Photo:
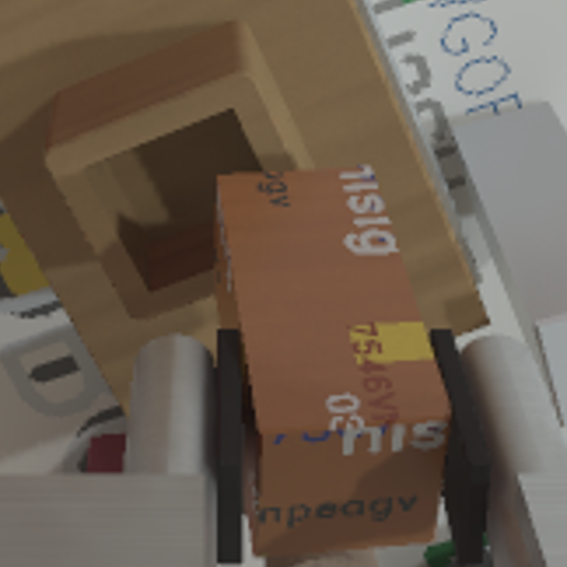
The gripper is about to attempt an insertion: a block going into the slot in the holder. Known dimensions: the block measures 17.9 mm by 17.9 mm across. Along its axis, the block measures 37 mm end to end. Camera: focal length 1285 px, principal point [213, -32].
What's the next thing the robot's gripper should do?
Tilt the block's tail end 3 degrees to the left and 8 degrees toward the viewer, pivoting on its tip. Turn it 24 degrees anticlockwise, as seen from its tail end. Shift the block 11.6 mm to the left and 2.3 mm toward the viewer. Then slide it straight in.
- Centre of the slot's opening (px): [190, 203]
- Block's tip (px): [290, 228]
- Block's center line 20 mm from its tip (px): [320, 357]
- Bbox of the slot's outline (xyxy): [81, 107, 295, 293]
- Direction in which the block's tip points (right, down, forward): [-0.10, -0.50, 0.86]
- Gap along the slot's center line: 3.8 mm
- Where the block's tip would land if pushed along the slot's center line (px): [287, 210]
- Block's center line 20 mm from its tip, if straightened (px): [307, 336]
